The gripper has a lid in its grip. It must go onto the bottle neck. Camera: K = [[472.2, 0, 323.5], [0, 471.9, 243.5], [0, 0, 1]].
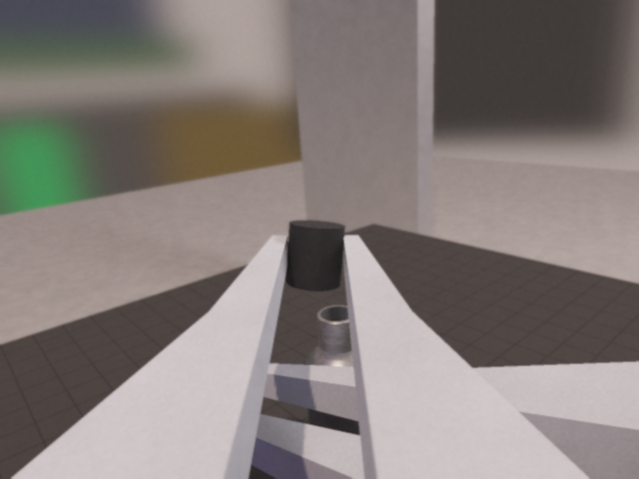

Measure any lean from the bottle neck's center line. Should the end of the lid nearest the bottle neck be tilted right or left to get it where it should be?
right
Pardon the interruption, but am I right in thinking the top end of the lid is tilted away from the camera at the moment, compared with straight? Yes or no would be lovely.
Yes
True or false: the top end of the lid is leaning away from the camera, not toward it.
True
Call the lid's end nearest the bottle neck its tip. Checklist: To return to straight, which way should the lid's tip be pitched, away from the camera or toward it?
The tip should be pitched 8° away from the camera.
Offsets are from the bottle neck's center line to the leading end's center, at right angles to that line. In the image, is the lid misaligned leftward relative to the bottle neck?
Yes
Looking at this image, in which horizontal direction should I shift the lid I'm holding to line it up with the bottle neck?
To the right.
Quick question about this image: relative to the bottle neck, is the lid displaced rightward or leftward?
It's displaced leftward.
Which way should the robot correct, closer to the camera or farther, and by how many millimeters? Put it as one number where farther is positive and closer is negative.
+1.2 mm
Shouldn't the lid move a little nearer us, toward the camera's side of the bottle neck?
No
